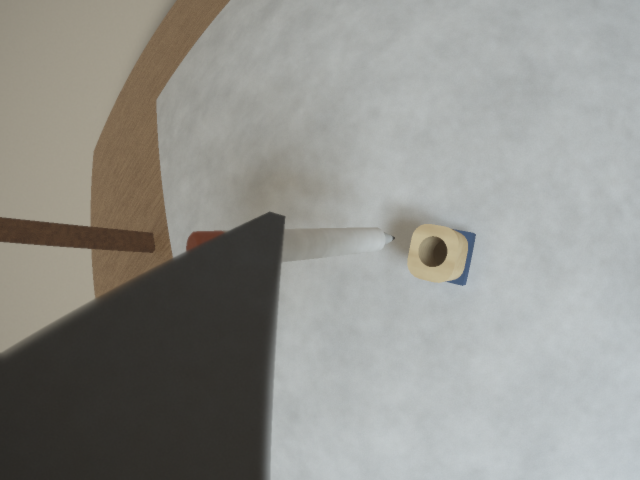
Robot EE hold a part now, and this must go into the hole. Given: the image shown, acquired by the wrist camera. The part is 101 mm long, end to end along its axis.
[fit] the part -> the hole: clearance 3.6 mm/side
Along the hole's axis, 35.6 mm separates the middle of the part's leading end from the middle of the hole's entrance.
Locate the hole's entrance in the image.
(432, 251)
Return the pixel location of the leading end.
(394, 238)
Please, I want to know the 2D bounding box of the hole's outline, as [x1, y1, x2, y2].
[418, 236, 447, 267]
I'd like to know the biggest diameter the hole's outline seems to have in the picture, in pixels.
31
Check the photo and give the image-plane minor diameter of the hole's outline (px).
29
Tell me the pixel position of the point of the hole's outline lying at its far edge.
(418, 249)
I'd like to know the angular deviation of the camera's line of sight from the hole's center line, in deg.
16
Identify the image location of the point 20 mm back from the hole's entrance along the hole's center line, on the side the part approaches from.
(422, 250)
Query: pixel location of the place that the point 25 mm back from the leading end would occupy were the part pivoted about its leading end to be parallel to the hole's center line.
(370, 233)
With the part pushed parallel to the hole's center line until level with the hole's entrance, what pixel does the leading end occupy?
(417, 242)
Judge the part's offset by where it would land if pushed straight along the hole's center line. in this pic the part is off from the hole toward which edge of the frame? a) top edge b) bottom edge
a
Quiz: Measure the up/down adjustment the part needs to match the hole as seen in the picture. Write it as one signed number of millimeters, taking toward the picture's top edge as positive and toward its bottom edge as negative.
-4 mm
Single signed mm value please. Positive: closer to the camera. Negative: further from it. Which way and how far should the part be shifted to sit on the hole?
10
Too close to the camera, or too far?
Too far.
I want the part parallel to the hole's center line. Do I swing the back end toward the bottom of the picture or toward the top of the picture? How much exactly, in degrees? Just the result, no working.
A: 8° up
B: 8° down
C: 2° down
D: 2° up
A
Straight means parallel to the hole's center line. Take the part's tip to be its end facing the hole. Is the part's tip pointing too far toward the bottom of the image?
No
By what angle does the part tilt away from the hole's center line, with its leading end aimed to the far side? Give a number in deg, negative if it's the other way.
-7
